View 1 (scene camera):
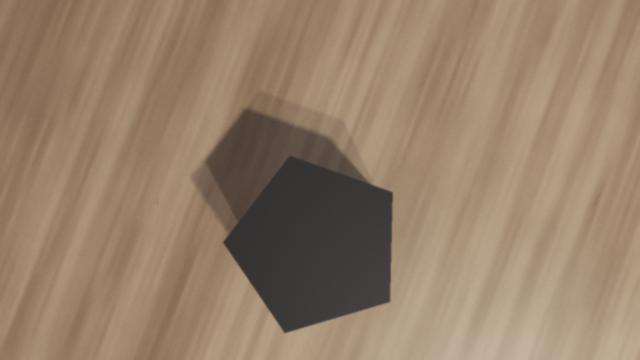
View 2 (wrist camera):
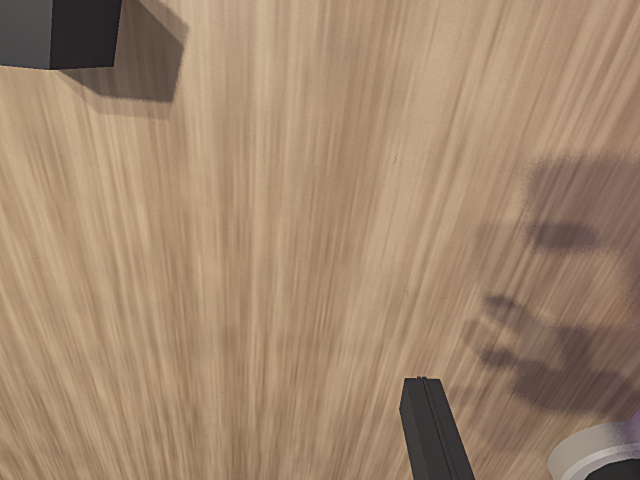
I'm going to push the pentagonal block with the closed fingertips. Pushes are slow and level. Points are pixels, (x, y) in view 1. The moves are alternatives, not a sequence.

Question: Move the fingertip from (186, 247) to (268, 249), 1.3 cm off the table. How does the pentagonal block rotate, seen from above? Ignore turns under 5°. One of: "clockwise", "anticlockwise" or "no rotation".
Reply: no rotation

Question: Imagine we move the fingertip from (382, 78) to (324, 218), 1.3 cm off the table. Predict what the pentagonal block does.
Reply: It slides along with almost no turn.

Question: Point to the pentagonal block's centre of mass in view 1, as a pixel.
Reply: (316, 238)

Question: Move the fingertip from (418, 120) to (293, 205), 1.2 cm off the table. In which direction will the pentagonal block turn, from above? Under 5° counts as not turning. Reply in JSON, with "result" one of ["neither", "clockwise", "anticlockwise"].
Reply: {"result": "anticlockwise"}

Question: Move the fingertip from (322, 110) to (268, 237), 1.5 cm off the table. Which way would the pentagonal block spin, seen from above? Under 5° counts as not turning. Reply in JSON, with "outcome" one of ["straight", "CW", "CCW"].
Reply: {"outcome": "CCW"}

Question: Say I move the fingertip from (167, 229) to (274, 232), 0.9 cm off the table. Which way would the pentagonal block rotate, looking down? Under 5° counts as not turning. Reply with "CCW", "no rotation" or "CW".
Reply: no rotation

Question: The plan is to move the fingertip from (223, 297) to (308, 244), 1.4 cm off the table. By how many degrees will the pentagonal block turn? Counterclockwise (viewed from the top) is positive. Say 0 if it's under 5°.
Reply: 0

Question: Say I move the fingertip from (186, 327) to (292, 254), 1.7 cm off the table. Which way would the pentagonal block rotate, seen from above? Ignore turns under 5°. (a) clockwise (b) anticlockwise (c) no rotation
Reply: c
